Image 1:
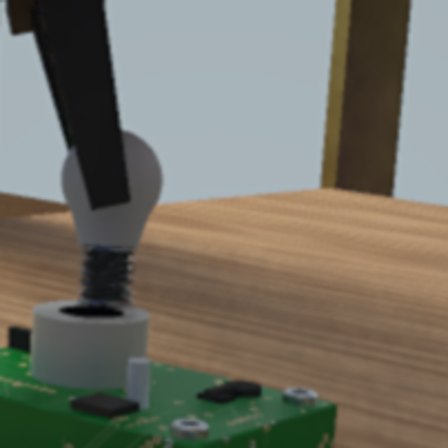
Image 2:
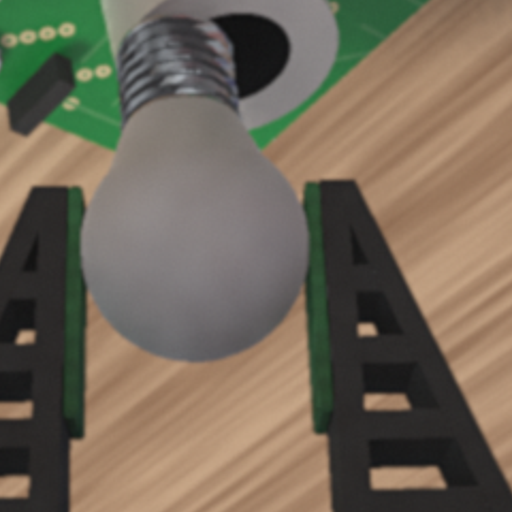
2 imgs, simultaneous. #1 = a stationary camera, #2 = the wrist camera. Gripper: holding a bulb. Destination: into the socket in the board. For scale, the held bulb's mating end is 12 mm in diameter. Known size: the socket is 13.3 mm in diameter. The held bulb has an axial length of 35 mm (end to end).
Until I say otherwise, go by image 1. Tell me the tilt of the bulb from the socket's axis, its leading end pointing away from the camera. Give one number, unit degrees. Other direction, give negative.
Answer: -6

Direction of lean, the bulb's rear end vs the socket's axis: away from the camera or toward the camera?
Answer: away

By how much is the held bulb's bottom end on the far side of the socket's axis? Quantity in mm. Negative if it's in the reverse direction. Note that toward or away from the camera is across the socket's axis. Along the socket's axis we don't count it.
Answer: 6.2

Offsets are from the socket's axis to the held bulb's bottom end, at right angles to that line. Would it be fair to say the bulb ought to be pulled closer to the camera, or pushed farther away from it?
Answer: pulled

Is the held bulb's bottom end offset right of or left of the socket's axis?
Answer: right

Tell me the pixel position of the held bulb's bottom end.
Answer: (105, 303)

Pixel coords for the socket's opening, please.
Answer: (91, 311)

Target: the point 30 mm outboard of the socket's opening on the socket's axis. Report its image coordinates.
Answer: (99, 161)

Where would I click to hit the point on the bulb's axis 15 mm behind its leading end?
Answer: (109, 229)

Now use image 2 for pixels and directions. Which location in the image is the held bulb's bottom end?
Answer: (173, 52)

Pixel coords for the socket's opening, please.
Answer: (229, 59)

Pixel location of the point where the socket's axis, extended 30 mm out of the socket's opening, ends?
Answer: (298, 290)

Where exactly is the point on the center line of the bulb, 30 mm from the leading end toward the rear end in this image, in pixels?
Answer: (199, 291)

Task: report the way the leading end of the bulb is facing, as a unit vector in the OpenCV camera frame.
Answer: [-0.09, -0.72, 0.69]

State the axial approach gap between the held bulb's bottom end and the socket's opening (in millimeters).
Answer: 0.7 mm

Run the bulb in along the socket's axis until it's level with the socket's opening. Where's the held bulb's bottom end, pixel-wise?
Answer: (171, 47)

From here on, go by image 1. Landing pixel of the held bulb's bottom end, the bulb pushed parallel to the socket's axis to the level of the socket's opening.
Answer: (105, 306)
